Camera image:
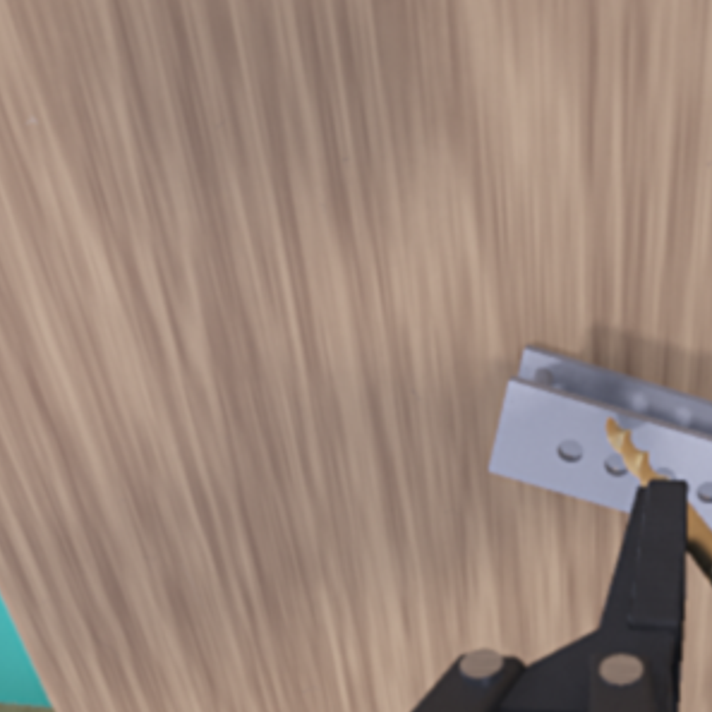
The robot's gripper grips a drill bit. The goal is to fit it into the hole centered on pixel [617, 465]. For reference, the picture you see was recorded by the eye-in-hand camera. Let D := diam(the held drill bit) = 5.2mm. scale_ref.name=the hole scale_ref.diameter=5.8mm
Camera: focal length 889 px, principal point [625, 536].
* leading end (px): [613, 427]
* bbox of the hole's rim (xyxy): [604, 453, 630, 476]
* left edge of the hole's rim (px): [604, 462]
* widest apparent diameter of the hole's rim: 26 px
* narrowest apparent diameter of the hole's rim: 23 px
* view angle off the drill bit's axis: 23.0°
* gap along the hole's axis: 1.9 mm
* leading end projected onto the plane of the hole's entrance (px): [614, 423]
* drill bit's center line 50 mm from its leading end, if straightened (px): [582, 565]

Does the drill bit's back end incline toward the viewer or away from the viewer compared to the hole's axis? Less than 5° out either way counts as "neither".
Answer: toward

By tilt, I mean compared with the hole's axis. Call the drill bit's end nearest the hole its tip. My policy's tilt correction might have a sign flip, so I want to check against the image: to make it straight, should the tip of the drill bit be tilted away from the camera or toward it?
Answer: The tip should be tilted toward the camera.

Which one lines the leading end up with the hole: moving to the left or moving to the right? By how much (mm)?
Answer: right, 2.4 mm

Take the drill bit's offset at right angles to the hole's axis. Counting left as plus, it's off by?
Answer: 2.4 mm

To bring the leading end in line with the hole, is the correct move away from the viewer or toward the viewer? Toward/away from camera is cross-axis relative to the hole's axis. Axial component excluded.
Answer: away

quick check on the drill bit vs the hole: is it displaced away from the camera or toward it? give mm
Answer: toward the camera, 9.8 mm

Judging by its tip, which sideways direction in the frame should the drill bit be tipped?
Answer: Right

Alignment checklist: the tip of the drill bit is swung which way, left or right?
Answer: left
